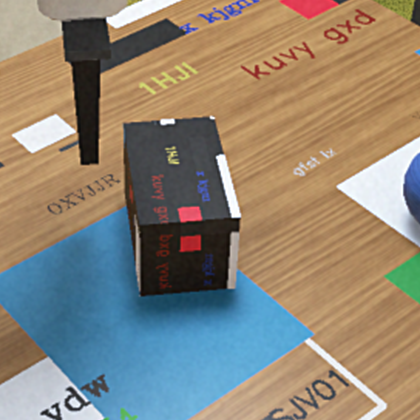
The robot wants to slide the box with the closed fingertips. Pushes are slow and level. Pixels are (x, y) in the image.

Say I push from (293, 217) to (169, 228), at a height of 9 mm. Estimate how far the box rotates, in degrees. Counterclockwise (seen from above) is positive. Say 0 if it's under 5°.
0
